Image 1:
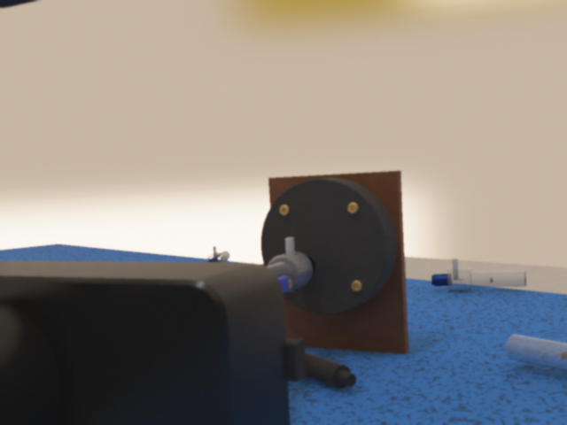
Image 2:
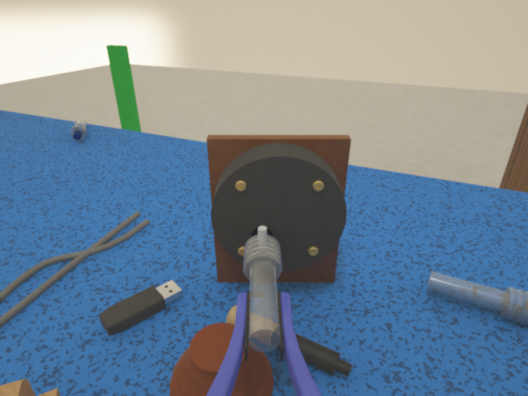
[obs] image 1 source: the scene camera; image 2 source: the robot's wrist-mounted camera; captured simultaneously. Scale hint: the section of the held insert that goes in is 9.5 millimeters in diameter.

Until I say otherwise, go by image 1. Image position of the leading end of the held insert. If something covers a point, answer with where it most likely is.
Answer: [305, 266]
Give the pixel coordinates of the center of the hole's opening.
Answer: [305, 266]
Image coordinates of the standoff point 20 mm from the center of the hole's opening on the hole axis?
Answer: [289, 271]
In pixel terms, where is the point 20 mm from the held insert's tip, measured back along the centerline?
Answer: [289, 271]
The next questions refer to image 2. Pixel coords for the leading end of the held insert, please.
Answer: [261, 235]
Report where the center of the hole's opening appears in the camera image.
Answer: [261, 235]
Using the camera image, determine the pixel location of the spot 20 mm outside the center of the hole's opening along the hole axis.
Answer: [261, 258]
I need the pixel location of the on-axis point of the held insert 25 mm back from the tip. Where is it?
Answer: [262, 265]
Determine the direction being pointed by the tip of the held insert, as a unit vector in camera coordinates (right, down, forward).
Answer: [-0.02, -0.46, 0.89]
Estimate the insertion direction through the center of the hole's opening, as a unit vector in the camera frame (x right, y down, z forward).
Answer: [0.00, -0.47, 0.88]
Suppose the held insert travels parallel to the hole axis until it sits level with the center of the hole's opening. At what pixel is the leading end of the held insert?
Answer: [261, 235]
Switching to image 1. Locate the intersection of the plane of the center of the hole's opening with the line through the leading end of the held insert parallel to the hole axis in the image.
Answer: [305, 266]
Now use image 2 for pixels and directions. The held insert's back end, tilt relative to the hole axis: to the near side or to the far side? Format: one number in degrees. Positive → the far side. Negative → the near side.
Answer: 0
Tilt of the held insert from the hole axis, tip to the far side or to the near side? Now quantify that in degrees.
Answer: 0°
